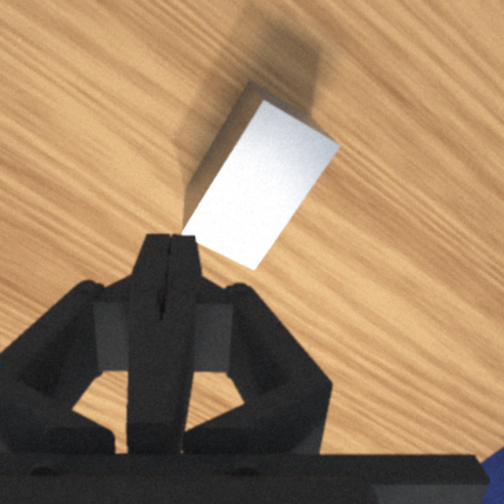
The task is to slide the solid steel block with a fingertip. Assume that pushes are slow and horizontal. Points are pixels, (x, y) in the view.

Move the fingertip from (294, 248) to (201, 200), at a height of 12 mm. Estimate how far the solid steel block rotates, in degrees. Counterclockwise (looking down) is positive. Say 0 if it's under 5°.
-51
